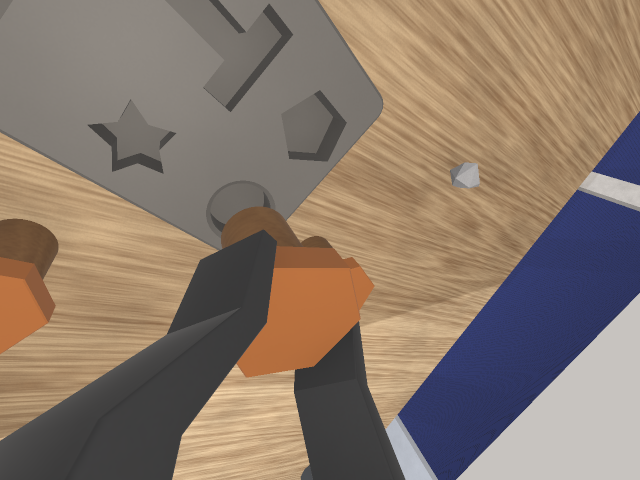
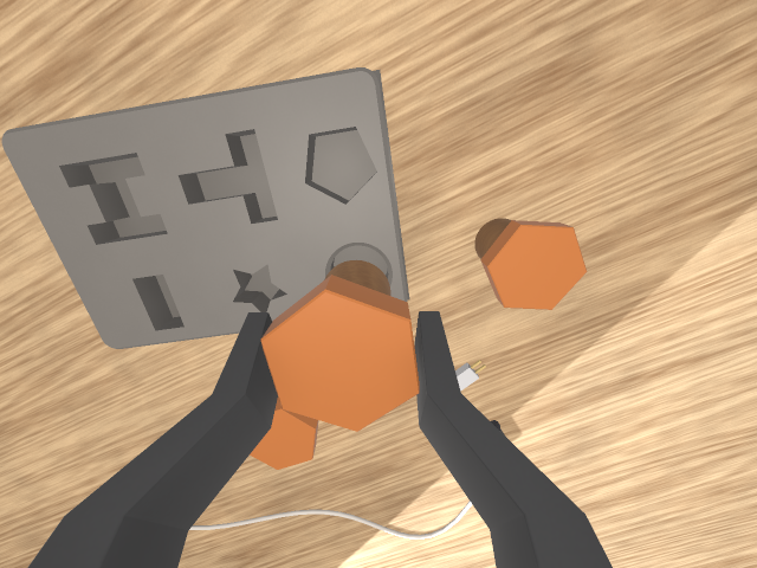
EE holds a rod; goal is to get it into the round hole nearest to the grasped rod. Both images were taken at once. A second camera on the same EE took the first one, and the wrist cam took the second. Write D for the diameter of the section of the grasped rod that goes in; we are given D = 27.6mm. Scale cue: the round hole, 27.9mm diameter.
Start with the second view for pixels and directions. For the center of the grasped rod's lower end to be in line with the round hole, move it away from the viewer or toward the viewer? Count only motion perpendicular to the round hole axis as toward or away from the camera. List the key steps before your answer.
The second view: tip at [356, 290], round hole at [358, 275]
The first view: tip at [255, 235], round hole at [242, 213]
Let g be the gap along the axis, d the offset away from the second view's camera, and s the offset to the right in the second view
s ≈ 0.4 mm
In the second view it looks 6.4 mm out along the axis: 0.34 g + 0.94 d = 6.4
In the first view it looks 10.1 mm out along the axis: 0.46 g + 0.15 d + 0.88 s = 10.1
Solving: g = 21.5 mm, d = -1.0 mm
Answer: Away
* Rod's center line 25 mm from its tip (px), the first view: [271, 269]
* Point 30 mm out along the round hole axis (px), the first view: [256, 246]
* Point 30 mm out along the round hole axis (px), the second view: [353, 301]
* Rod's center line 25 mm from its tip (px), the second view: [351, 319]
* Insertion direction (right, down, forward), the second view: [0.00, -0.35, 0.94]
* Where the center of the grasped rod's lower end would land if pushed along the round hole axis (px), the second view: [360, 273]
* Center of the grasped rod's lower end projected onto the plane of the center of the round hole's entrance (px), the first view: [244, 212]
